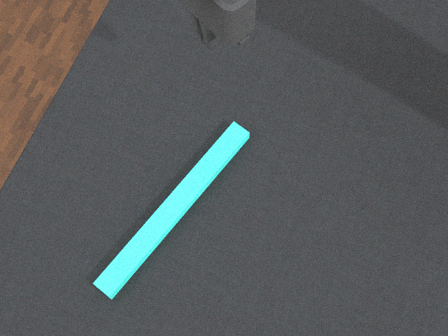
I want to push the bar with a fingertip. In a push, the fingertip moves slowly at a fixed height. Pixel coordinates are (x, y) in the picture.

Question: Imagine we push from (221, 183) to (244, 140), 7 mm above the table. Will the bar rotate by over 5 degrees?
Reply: No.
